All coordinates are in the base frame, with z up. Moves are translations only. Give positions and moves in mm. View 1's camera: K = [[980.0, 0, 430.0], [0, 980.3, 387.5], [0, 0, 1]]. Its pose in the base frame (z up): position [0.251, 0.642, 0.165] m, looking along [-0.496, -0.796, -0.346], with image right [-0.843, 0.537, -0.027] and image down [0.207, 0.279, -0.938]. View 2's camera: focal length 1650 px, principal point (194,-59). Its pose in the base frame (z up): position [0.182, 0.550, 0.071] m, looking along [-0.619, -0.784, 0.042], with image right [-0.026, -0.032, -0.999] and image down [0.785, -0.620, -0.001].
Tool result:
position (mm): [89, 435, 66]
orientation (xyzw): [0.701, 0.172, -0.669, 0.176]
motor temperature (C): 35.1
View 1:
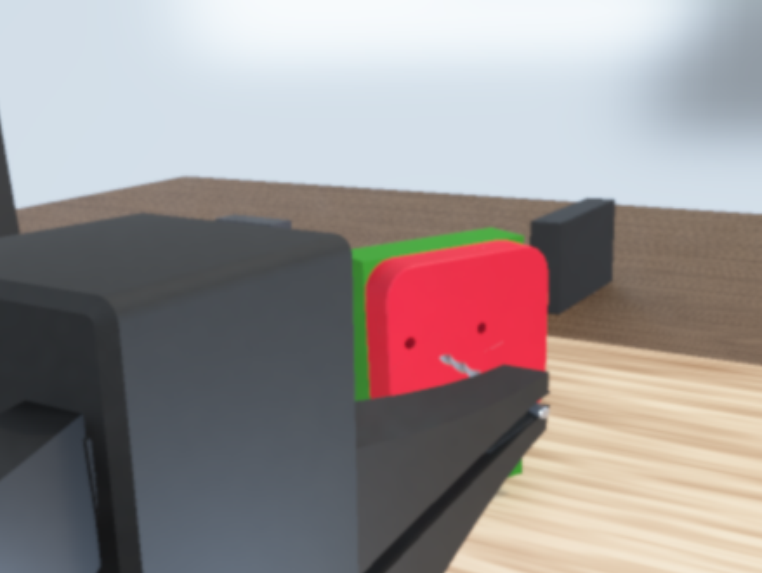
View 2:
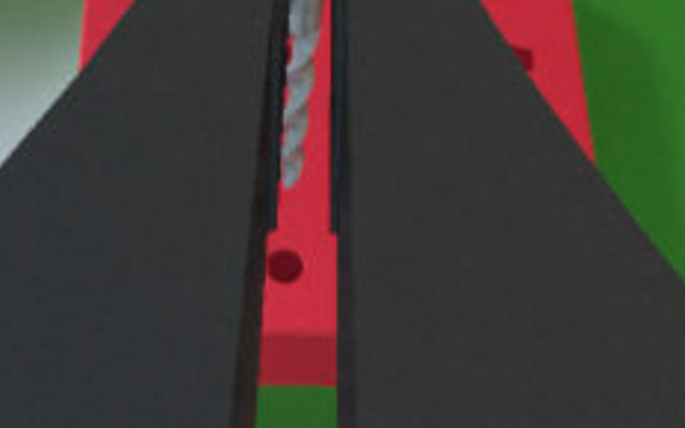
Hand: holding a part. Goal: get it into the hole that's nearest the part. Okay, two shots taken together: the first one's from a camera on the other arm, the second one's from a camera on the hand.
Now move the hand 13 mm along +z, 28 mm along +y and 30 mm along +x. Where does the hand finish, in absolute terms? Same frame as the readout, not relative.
[119, 463, 79]
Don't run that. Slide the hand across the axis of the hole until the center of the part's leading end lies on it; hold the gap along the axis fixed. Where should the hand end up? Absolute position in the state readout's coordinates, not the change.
[90, 435, 66]
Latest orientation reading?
[0.701, 0.172, -0.669, 0.176]
